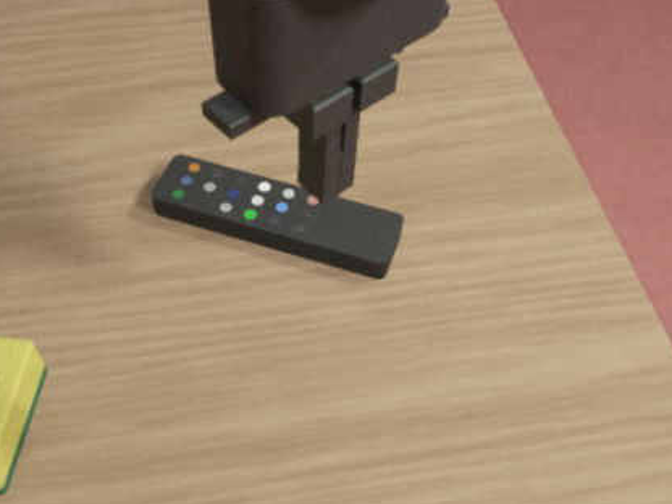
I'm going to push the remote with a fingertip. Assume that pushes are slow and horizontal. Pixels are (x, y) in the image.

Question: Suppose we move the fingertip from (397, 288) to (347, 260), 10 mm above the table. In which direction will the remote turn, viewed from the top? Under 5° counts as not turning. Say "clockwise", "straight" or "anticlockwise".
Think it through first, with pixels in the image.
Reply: In the image, it goes mostly left.
The center of mass is at (275, 214).
The push's line passes through the center of mass.
Pushing left, through the center of mass, slides it with almost no turn.
Answer: straight
